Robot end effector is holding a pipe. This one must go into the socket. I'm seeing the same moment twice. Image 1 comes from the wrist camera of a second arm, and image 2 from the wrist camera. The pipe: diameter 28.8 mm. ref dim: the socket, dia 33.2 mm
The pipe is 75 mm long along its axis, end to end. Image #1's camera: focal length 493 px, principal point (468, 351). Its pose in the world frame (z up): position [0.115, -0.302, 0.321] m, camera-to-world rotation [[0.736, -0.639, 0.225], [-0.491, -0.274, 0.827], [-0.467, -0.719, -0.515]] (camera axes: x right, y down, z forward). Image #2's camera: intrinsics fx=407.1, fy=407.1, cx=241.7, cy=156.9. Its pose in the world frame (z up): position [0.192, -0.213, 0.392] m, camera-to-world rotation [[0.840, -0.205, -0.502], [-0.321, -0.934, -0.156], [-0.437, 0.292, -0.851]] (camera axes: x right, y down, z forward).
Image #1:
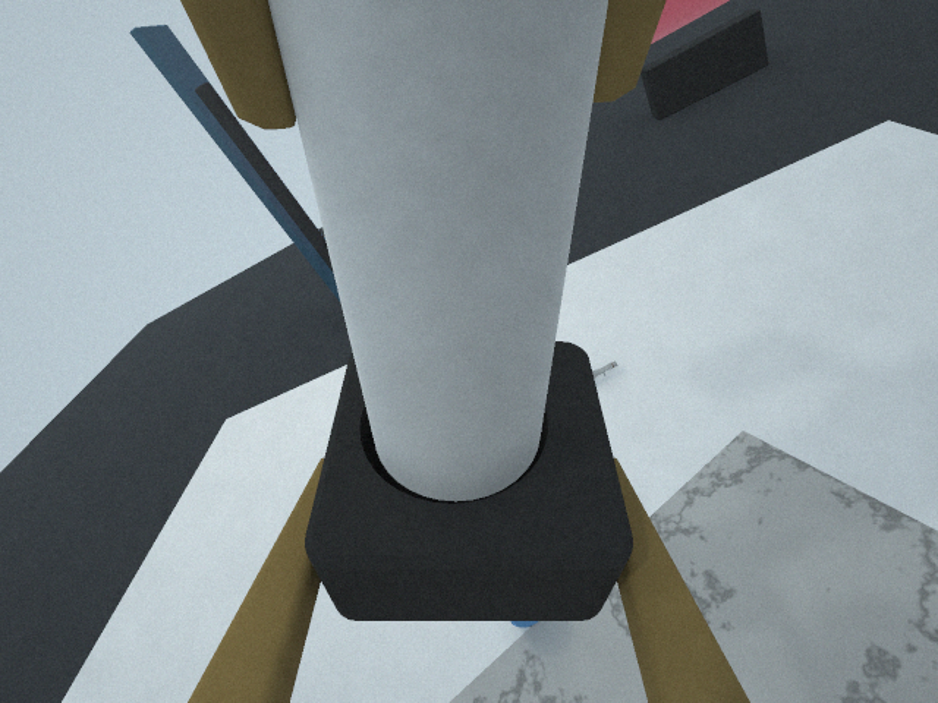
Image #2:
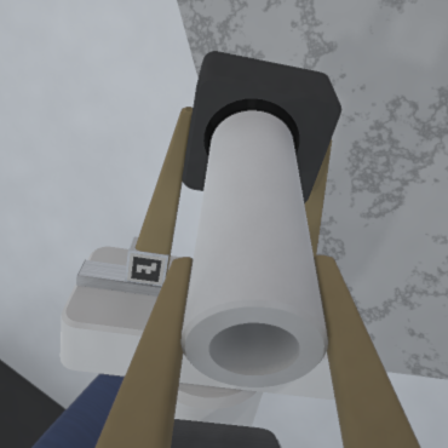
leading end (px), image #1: (457, 425)
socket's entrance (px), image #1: (454, 417)
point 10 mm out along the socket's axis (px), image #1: (452, 379)
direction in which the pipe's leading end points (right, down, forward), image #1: [0.01, 0.72, 0.70]
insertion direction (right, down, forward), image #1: [0.00, 0.71, 0.70]
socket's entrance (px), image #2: (251, 142)
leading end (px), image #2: (252, 147)
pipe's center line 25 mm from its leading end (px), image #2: (252, 192)
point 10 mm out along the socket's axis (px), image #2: (251, 158)
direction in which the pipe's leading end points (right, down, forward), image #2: [0.02, -0.55, 0.84]
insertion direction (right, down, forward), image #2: [0.01, -0.55, 0.83]
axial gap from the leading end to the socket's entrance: 0.03 cm
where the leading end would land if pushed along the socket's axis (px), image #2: (252, 147)
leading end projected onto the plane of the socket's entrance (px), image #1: (457, 426)
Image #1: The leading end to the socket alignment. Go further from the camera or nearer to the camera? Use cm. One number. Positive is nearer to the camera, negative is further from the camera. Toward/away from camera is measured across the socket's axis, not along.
-0.20
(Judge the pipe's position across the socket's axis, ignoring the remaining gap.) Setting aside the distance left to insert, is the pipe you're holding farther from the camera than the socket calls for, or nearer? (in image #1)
Nearer
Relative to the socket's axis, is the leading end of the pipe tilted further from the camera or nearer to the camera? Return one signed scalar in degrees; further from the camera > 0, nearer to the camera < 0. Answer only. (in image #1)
0
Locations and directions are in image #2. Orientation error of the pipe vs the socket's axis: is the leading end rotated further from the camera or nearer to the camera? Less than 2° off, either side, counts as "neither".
neither
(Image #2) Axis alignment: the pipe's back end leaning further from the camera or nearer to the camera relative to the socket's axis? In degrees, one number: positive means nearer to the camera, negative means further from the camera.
0
